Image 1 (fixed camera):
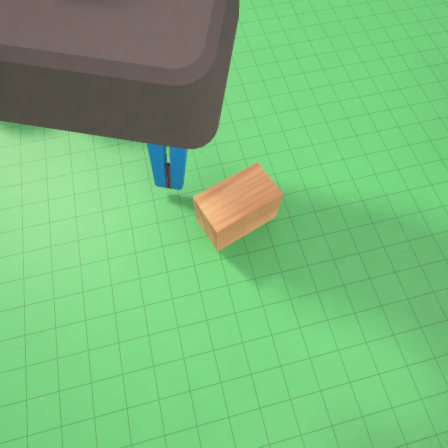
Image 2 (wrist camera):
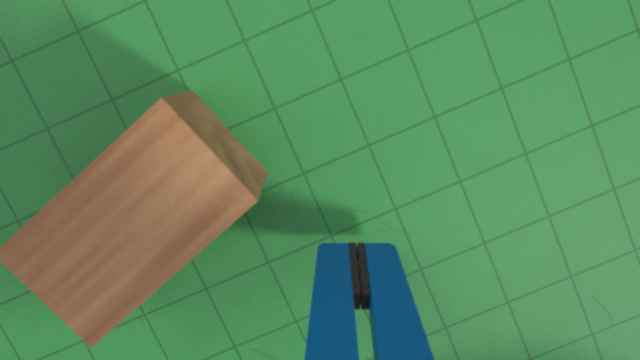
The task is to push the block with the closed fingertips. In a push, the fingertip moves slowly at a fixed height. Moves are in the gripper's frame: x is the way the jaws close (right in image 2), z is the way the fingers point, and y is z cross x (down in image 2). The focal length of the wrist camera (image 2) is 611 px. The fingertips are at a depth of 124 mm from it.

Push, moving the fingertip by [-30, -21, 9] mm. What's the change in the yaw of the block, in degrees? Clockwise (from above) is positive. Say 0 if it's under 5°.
-41
